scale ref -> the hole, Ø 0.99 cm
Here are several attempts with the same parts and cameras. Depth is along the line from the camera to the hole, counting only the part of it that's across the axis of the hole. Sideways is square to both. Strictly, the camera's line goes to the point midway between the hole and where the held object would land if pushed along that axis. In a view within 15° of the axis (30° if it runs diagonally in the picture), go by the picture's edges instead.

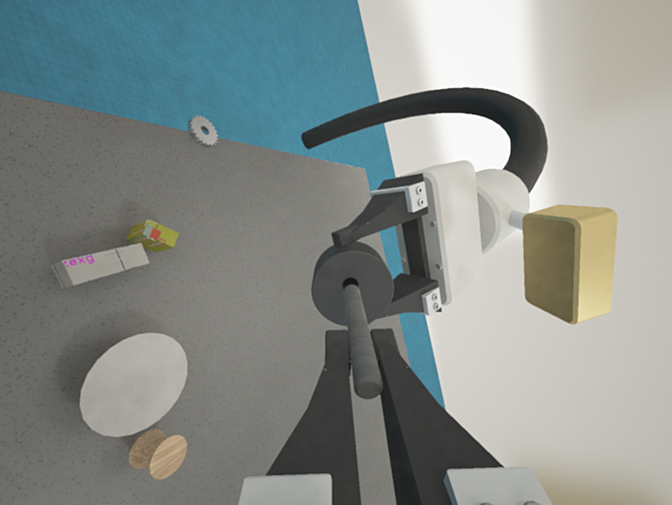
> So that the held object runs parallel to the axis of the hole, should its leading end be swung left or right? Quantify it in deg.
0°

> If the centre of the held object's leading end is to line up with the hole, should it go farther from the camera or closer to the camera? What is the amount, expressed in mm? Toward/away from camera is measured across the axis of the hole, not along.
0 mm

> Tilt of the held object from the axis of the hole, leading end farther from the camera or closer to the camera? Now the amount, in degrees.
0°

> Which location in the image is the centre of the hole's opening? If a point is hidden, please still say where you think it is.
(350, 285)

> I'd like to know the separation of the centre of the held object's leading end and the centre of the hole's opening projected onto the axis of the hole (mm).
8 mm

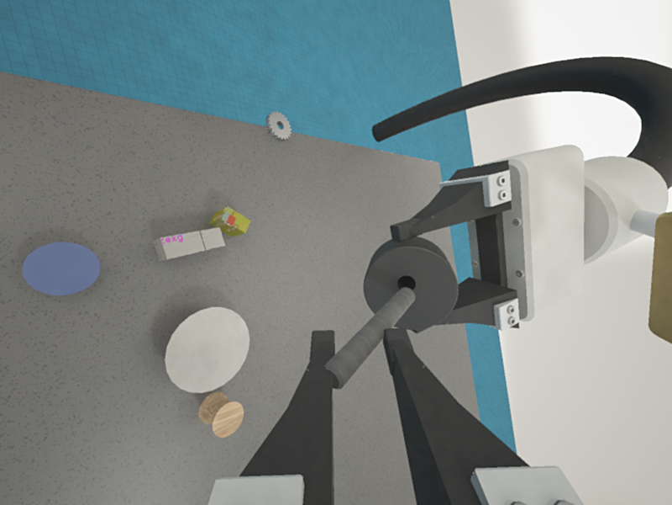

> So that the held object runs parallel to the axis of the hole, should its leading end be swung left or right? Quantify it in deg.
left, 22°

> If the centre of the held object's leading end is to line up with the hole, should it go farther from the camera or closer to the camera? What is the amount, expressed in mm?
closer, 5 mm

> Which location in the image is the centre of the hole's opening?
(406, 283)

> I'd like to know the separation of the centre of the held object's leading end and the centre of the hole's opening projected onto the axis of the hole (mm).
3 mm

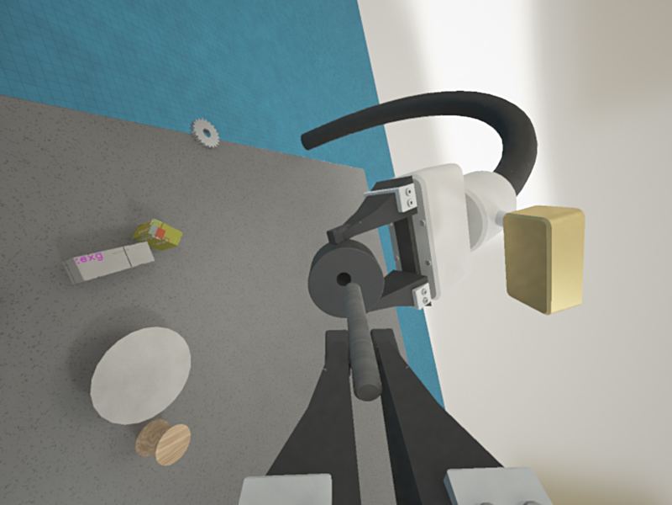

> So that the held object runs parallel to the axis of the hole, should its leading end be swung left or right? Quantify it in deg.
left, 1°

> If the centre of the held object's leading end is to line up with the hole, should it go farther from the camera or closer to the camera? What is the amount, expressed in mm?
farther, 2 mm

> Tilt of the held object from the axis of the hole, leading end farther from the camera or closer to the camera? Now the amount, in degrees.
closer, 2°

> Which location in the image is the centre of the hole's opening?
(343, 279)

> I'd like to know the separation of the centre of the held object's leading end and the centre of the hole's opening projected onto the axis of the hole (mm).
21 mm

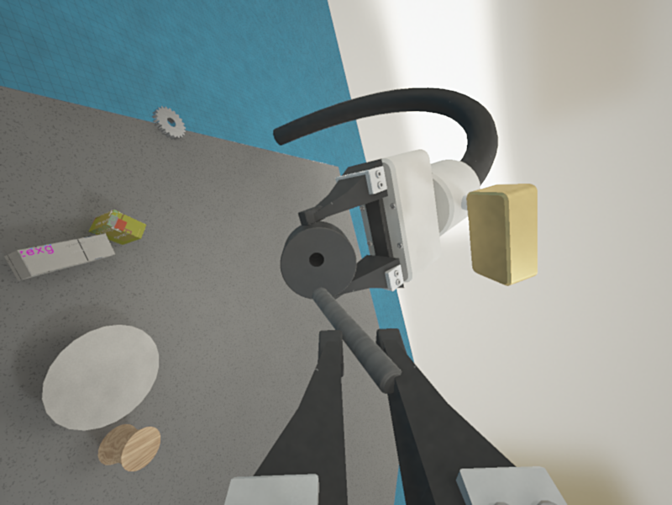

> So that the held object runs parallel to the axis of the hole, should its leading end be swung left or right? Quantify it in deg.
right, 17°

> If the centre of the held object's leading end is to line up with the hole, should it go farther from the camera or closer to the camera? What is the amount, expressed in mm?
closer, 11 mm

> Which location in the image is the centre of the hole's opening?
(316, 259)

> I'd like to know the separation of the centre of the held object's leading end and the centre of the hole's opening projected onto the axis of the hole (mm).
28 mm

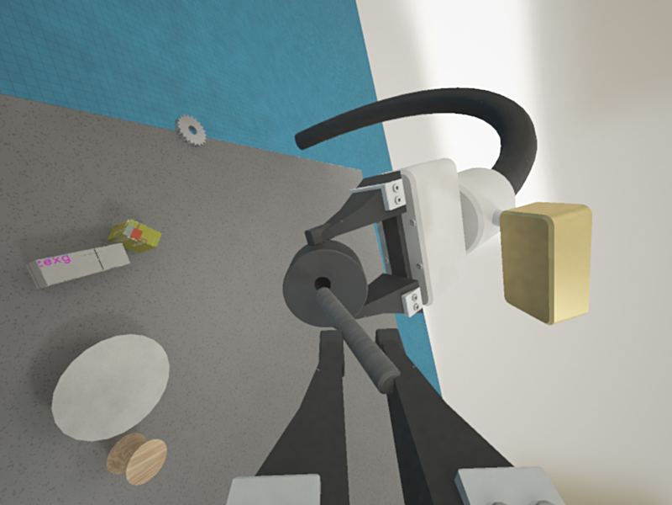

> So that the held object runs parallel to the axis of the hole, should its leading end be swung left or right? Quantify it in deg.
right, 20°

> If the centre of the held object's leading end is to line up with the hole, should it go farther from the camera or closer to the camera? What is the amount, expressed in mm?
closer, 3 mm

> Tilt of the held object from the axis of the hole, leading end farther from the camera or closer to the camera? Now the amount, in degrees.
farther, 2°

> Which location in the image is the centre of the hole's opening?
(322, 284)

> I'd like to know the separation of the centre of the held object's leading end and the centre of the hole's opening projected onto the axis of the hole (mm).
7 mm

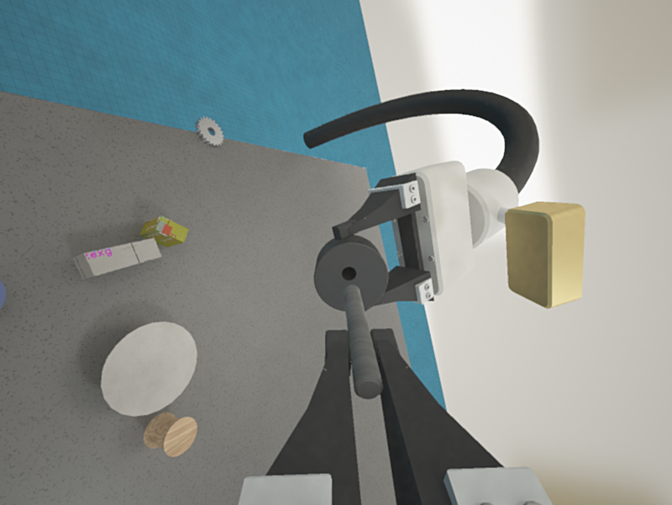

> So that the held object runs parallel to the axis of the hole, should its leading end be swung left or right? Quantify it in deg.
0°

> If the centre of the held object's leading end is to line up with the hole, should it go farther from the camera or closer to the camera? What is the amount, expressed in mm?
0 mm

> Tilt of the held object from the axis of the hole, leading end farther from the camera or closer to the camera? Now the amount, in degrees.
0°

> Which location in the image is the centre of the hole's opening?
(349, 273)

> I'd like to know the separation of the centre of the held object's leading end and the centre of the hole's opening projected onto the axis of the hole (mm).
26 mm

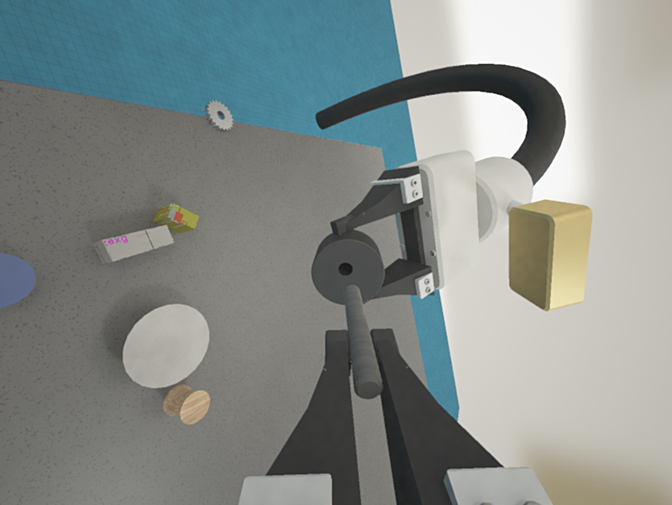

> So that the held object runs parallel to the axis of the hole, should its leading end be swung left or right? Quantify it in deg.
right, 4°

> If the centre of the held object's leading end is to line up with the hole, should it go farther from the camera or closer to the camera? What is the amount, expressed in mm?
0 mm

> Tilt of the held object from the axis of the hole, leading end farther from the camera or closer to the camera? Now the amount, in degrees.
farther, 5°

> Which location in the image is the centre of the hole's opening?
(345, 269)

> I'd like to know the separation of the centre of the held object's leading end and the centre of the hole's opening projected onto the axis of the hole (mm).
29 mm

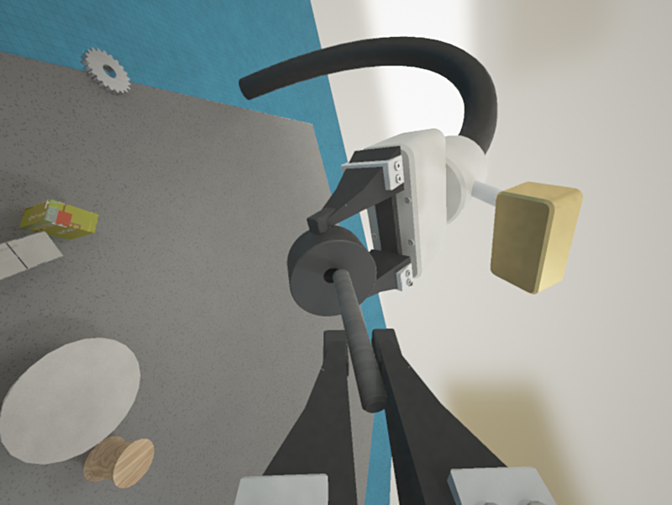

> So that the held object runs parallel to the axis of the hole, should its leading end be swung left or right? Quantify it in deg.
left, 6°

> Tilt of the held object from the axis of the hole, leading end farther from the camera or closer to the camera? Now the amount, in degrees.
closer, 5°

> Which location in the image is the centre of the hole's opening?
(332, 275)

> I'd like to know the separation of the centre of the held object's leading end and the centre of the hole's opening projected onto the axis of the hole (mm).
2 mm
